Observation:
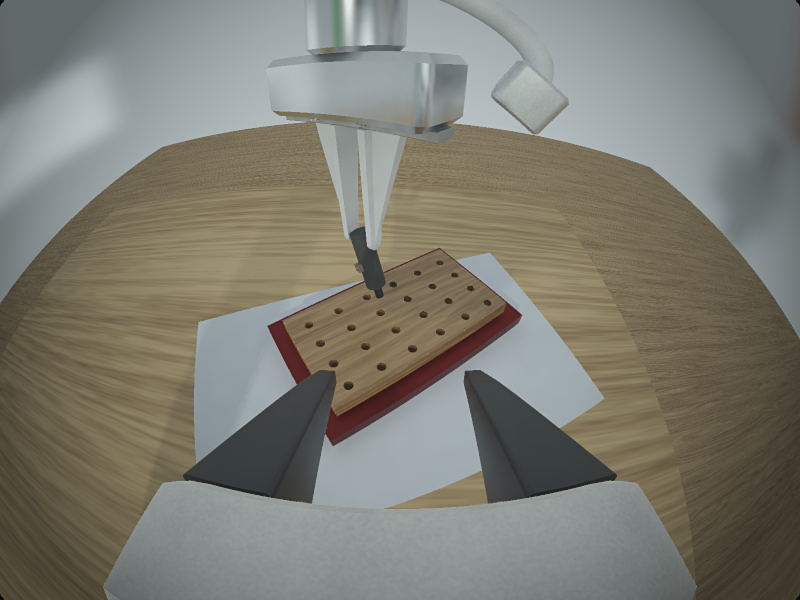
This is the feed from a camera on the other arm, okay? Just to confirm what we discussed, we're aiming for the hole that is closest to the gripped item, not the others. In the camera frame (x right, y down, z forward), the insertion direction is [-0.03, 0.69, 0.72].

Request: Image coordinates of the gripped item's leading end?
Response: x=379, y=296
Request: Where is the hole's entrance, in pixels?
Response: x=380, y=312
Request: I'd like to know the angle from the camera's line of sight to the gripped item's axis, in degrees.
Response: 56 deg
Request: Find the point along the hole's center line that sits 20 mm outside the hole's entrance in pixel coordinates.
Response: x=380, y=295
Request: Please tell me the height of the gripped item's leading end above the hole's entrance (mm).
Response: 18.3 mm
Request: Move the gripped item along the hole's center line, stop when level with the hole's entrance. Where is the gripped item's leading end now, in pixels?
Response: x=380, y=311
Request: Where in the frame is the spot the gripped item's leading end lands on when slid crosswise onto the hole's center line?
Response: x=380, y=297
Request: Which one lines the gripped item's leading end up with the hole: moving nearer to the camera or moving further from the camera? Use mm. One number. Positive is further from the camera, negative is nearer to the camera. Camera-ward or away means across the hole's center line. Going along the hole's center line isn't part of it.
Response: -1.4
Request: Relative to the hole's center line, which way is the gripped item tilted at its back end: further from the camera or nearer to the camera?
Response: further
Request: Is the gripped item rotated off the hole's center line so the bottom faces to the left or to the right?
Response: right
